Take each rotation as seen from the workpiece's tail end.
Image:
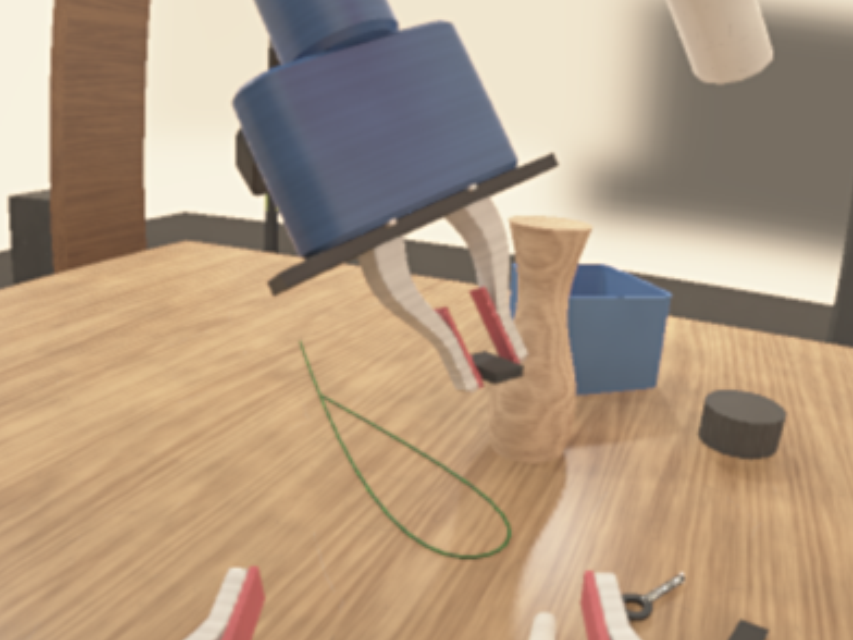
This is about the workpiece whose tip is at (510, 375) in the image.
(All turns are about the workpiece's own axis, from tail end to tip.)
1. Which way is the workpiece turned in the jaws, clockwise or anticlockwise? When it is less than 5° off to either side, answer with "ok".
Anticlockwise
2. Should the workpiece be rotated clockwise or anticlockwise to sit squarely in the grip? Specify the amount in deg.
19° clockwise
